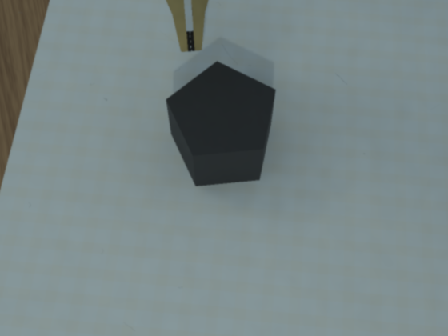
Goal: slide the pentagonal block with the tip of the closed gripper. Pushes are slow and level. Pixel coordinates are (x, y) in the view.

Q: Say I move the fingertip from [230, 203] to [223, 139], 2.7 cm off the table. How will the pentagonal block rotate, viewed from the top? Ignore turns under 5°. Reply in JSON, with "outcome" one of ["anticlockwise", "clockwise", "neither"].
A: {"outcome": "neither"}
